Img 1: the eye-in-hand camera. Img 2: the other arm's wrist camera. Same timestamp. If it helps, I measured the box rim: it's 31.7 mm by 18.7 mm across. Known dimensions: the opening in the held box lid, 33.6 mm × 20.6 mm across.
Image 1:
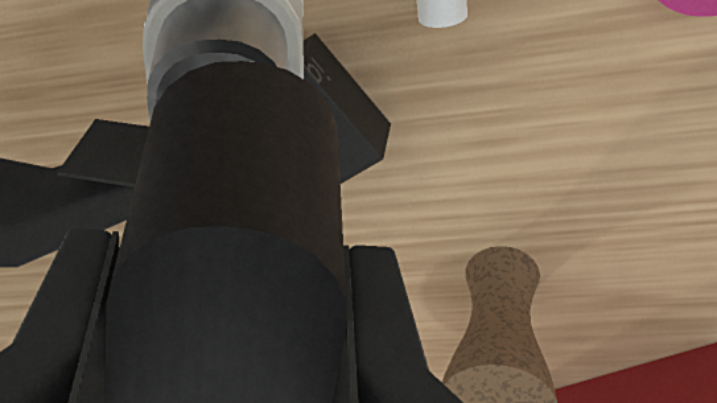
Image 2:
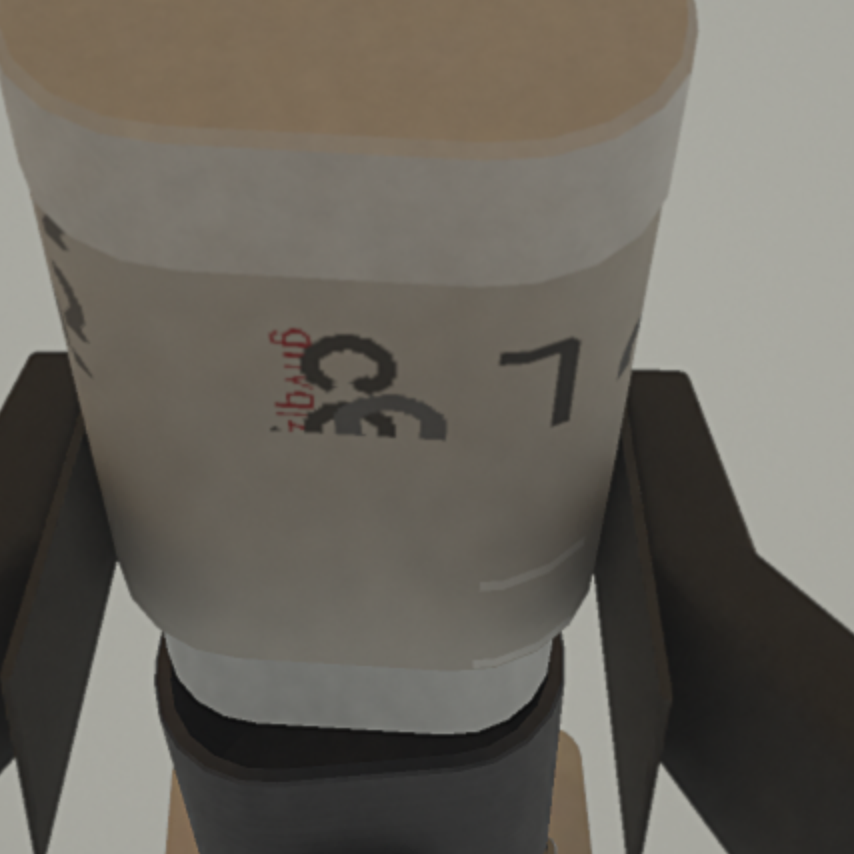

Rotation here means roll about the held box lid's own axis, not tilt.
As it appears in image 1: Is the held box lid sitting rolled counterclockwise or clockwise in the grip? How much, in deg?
clockwise, 3°

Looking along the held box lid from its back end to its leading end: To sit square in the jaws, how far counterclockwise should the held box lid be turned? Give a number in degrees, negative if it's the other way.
3

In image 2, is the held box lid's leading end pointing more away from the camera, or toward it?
toward

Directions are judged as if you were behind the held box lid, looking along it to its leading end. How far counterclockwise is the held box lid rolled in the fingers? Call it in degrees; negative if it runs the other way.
-3

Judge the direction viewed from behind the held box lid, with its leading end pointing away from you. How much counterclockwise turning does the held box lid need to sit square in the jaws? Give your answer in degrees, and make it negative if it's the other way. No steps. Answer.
3
